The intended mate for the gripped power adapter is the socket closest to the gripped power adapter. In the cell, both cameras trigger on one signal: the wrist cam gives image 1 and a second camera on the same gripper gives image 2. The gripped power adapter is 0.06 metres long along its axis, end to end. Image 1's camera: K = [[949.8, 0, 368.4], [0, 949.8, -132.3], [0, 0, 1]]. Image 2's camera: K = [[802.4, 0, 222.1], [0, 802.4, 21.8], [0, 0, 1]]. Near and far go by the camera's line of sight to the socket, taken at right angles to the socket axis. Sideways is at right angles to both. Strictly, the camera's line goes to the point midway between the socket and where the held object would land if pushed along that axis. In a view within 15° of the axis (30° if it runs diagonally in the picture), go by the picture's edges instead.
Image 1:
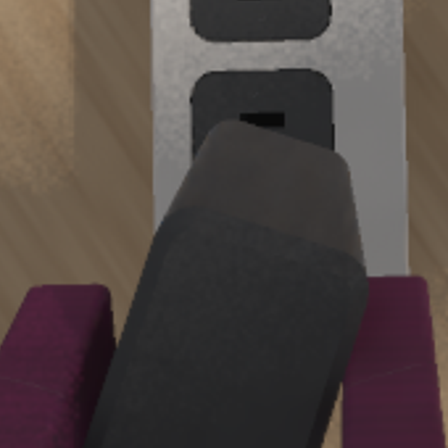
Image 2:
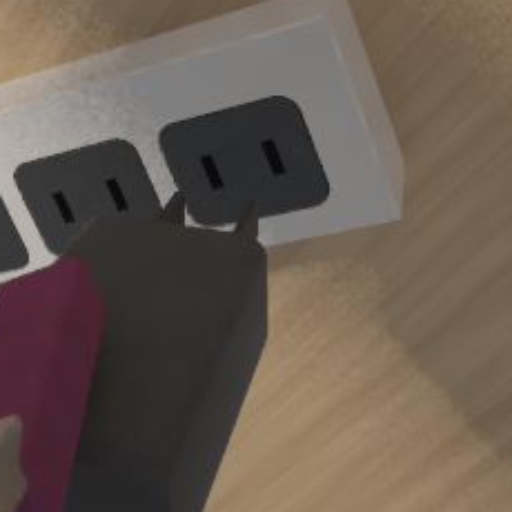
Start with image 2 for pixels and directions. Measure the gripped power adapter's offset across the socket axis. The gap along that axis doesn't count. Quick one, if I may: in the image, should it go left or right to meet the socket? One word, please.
right

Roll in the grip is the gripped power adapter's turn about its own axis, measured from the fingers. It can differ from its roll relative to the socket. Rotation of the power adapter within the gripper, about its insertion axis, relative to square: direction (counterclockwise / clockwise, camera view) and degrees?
clockwise, 19°

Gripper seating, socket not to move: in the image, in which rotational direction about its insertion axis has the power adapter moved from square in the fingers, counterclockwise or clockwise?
Clockwise

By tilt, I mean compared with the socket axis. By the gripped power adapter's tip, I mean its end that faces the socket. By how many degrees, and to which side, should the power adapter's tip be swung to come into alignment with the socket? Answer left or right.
4 degrees, left

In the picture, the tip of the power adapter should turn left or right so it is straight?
left

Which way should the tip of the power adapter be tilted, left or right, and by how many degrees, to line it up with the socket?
Left, 4 degrees

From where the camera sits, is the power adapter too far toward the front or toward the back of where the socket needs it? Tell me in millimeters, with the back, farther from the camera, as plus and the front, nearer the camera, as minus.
-1 mm

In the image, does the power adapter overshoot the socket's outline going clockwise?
Yes.

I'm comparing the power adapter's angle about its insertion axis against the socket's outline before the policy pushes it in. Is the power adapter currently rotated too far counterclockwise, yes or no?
No.

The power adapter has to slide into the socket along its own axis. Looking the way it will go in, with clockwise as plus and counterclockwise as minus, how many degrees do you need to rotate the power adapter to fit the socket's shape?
-20°
